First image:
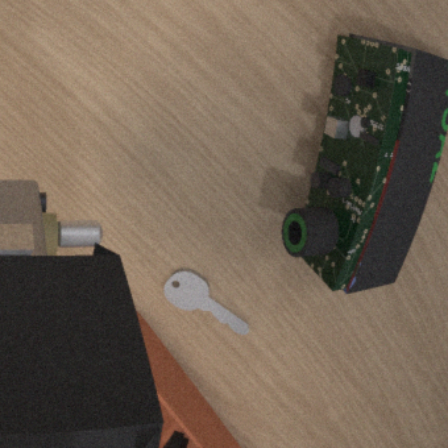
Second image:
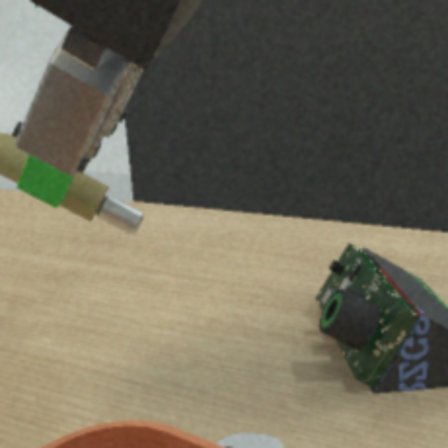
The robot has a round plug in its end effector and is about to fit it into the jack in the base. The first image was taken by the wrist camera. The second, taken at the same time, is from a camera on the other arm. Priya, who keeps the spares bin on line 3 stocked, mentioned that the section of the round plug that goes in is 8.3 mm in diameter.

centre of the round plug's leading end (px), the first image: [100, 233]
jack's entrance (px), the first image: [294, 233]
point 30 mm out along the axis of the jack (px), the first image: [225, 238]
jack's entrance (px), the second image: [331, 310]
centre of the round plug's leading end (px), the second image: [139, 225]
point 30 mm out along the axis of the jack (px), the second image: [257, 272]
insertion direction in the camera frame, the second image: [0.85, 0.43, 0.30]
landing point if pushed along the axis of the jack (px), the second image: [324, 319]
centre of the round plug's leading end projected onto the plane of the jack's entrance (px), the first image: [288, 224]

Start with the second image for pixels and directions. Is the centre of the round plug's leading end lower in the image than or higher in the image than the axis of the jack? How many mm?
lower, 4.2 mm

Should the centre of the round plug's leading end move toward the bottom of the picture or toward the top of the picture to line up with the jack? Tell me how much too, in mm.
up, 4.2 mm

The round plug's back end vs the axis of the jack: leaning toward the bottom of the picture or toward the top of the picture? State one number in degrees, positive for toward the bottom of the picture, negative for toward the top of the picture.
-1

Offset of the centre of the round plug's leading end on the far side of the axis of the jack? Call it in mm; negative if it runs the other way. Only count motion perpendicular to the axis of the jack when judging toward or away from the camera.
2.1

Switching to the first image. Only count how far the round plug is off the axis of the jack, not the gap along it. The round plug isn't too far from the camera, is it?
Yes, it is.

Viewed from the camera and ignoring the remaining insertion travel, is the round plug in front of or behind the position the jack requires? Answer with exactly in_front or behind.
behind
